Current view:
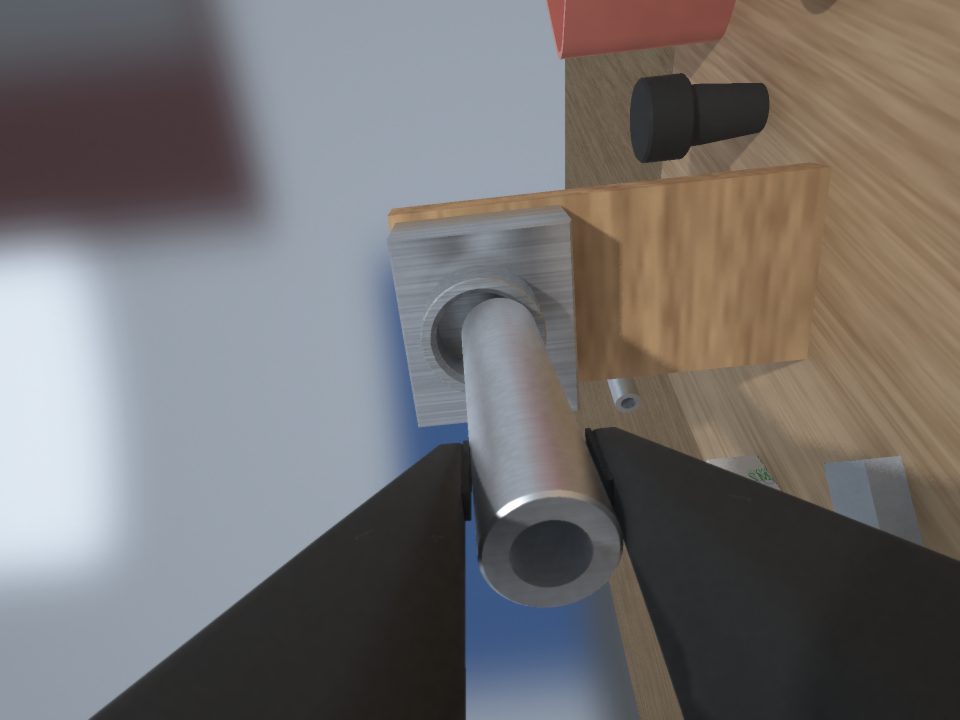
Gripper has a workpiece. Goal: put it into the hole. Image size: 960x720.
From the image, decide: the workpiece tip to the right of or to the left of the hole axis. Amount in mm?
right, 4.1 mm
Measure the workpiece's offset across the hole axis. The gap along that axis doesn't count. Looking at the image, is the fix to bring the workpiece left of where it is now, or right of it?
The fix is to bring it left.
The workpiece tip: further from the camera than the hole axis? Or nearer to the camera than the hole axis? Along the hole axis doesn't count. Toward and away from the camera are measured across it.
nearer
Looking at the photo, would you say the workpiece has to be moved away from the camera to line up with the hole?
Yes
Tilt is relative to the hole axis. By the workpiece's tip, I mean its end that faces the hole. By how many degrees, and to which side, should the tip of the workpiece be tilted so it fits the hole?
1.9° to the right
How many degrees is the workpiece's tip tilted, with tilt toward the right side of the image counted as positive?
-1.9°
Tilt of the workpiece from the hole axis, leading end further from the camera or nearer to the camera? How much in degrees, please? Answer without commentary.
further, 1.1°
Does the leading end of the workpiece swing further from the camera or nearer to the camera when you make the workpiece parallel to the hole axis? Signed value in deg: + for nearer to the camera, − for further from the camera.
+1.1
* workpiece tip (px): (499, 334)
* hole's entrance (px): (483, 339)
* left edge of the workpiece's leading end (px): (461, 338)
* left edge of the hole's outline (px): (436, 344)
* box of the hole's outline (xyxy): [436, 294, 530, 381]
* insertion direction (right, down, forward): [-0.02, -0.41, 0.91]
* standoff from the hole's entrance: 1.9 mm
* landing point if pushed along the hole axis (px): (498, 331)
